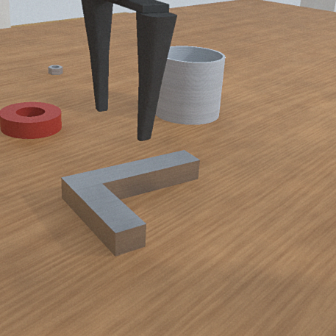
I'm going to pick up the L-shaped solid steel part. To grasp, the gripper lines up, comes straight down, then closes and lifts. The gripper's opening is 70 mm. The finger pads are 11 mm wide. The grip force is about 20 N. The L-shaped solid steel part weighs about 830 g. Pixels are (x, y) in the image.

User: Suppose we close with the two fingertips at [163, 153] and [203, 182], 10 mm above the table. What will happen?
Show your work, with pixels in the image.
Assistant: Way in: clear.
The fingers overlap it by 10 mm from their tips.
Width at the pads: 25 mm
Once gripped, the pads press on it head-on.
Weight: about 830 g
Center of mass: [125, 190], 74 mm horizontally from the middle of where it's gripped
That's more twist than the pads can resist.
Answer: It swings in the fingers, since they grip too far from its center of mass.
